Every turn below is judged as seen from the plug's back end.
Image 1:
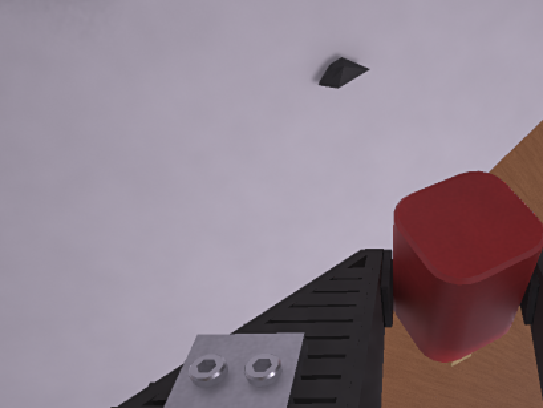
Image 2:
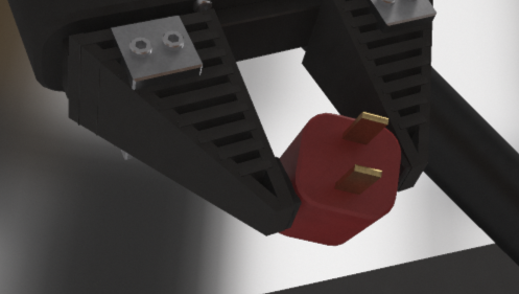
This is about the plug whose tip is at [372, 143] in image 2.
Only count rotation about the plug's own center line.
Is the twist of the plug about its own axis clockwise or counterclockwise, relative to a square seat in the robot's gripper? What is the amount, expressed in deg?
Counterclockwise, 31°
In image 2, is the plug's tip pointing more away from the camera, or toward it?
Toward
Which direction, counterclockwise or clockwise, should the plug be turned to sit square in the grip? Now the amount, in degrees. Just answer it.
Clockwise, 31°
